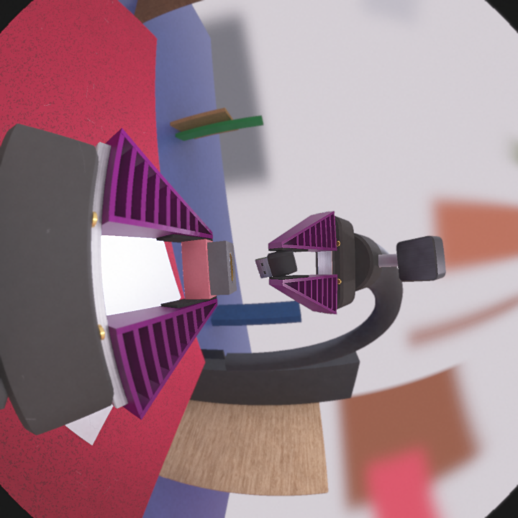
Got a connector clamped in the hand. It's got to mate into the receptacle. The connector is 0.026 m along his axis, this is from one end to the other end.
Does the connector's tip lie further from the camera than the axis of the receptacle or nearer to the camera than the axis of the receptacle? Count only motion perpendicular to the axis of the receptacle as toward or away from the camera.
Further
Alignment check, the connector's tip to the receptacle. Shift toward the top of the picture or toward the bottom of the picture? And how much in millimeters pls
Up, 1.8 mm
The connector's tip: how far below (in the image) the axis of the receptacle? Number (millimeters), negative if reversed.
1.8
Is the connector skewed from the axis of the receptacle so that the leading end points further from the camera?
Yes
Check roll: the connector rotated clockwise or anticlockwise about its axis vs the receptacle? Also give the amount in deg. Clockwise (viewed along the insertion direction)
Anticlockwise, 23 degrees
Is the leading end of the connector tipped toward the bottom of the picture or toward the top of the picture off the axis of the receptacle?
Down
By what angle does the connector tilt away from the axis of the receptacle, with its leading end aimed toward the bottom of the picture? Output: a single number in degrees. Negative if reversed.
8
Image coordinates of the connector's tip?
(258, 268)
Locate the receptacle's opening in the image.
(231, 267)
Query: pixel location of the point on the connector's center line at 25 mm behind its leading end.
(293, 260)
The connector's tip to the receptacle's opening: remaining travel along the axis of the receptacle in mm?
10.5 mm
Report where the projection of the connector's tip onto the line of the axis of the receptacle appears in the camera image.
(250, 266)
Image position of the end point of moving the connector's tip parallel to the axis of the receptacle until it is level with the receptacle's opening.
(243, 269)
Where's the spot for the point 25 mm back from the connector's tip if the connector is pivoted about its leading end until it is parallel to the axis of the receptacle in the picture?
(294, 265)
